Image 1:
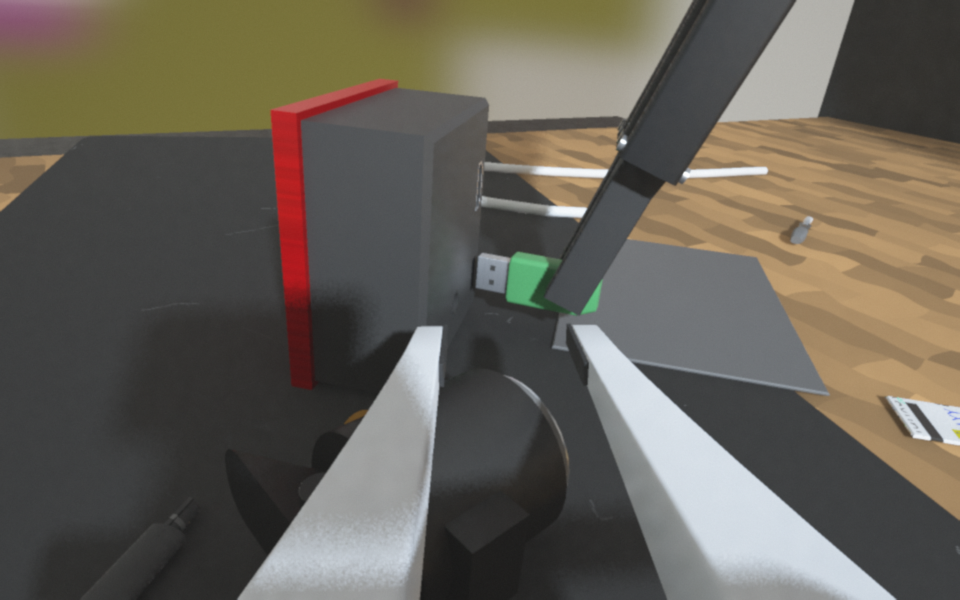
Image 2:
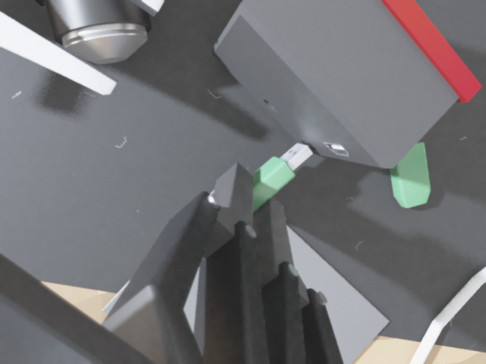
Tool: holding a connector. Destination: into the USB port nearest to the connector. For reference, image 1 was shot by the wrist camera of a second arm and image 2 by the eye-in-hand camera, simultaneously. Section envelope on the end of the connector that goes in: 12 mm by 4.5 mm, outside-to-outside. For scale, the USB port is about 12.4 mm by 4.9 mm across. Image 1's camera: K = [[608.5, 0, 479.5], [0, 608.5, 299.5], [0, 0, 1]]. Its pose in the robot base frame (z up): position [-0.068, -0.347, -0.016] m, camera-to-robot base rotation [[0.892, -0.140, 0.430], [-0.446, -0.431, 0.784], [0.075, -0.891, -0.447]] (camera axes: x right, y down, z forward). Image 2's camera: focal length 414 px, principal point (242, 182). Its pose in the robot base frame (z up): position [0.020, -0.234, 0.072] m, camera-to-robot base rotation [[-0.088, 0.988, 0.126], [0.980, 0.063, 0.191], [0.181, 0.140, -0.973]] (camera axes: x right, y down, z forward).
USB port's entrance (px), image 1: (472, 273)
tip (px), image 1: (478, 270)
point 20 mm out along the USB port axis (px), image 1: (527, 282)
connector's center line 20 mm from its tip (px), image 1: (533, 280)
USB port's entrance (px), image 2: (307, 144)
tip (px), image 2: (305, 147)
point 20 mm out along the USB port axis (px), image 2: (277, 177)
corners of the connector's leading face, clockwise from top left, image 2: (297, 142), (307, 145), (313, 153), (303, 150)
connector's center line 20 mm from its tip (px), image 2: (271, 177)
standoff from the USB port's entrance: 2 mm
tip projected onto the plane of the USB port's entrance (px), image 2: (308, 144)
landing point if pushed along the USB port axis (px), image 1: (472, 269)

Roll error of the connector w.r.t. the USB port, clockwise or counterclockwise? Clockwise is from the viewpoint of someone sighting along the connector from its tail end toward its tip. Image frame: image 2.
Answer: clockwise

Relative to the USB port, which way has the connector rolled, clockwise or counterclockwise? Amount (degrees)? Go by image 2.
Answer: clockwise, 4°

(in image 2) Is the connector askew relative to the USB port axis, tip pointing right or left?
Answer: right

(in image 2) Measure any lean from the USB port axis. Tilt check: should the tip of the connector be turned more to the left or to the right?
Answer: left

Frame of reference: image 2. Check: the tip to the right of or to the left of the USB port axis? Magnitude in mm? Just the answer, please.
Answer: 0 mm

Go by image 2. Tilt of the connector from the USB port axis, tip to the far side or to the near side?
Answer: far side

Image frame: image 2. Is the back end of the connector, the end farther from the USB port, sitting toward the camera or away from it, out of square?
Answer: Toward the camera

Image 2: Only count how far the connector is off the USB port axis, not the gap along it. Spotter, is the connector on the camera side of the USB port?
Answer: Yes

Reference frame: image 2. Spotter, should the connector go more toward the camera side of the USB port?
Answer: No
